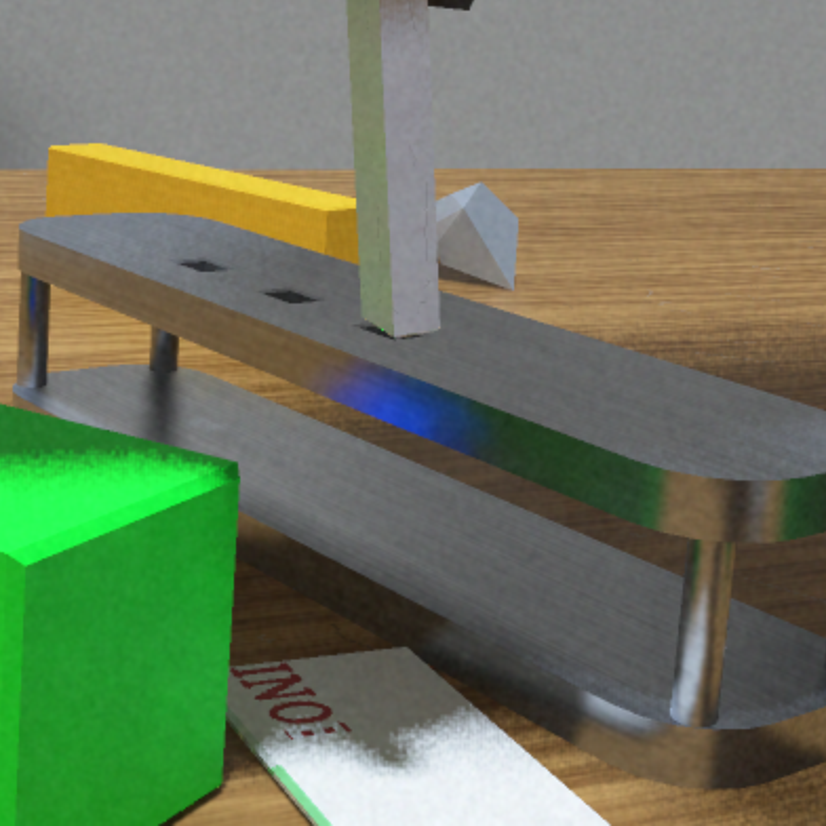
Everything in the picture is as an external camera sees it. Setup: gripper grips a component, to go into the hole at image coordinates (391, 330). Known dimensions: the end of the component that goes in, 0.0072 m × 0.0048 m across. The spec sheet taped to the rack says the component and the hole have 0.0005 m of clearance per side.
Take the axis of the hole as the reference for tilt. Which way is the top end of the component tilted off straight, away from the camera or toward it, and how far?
Toward the camera, 6 degrees
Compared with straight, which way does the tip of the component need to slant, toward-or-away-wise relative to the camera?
Toward the camera
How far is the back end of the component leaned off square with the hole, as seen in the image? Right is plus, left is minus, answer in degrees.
-6°
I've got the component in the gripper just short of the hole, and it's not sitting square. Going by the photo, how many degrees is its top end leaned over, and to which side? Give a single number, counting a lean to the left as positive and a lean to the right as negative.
6°
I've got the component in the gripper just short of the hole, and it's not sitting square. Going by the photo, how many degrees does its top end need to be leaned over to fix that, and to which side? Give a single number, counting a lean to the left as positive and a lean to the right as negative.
-6°
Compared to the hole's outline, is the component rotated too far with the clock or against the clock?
with
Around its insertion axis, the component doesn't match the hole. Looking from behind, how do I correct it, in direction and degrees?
Counter-clockwise by 13°
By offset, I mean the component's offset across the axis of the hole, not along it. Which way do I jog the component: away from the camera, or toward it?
away
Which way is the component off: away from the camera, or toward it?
toward
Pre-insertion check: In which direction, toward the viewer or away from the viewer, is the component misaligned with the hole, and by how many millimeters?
Toward the viewer, 69 mm
